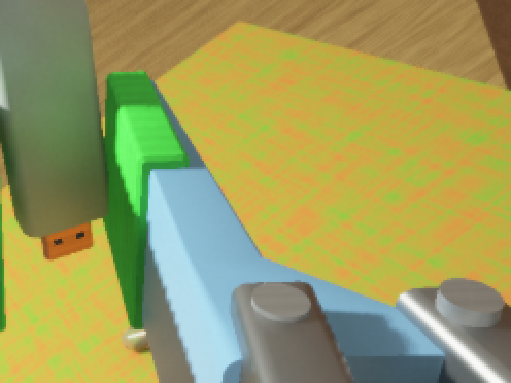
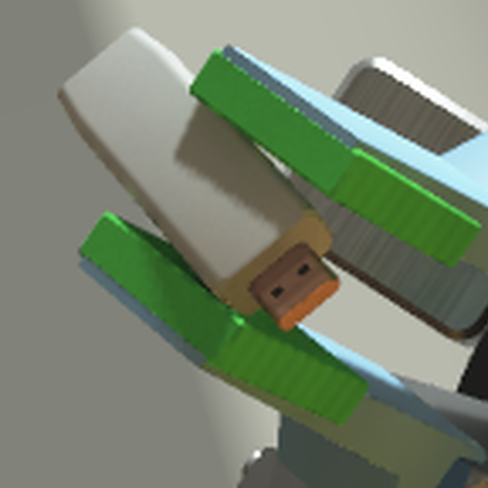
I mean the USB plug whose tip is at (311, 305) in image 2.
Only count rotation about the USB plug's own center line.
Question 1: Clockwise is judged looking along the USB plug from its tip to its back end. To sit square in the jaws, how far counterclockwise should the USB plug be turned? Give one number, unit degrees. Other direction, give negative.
15
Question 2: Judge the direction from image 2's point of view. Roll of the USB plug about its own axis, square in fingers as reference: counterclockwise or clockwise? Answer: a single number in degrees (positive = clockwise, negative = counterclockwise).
15
